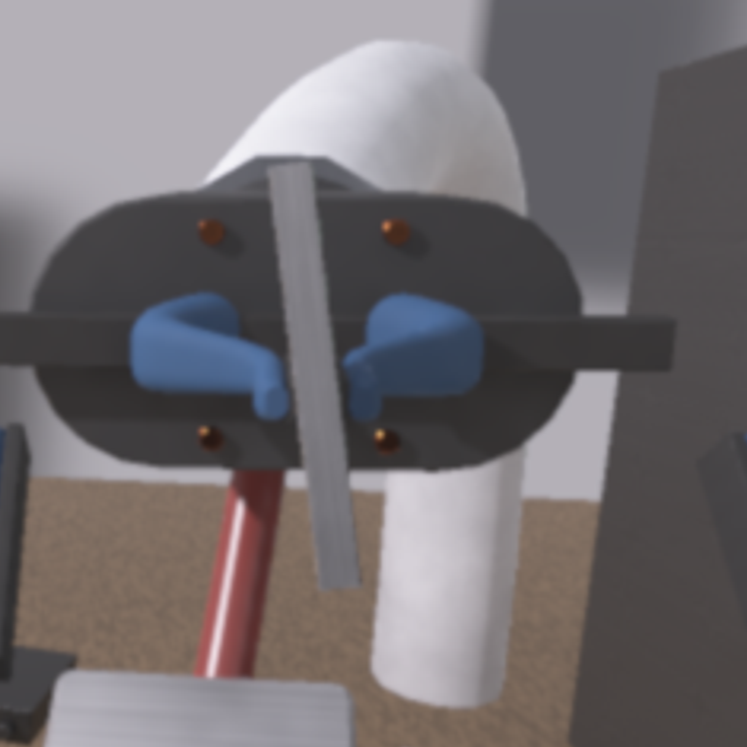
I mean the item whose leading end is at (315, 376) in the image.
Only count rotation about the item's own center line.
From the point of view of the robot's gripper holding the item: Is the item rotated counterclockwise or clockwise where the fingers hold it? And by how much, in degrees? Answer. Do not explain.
clockwise, 7 deg
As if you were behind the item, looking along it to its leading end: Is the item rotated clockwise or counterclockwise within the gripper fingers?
clockwise
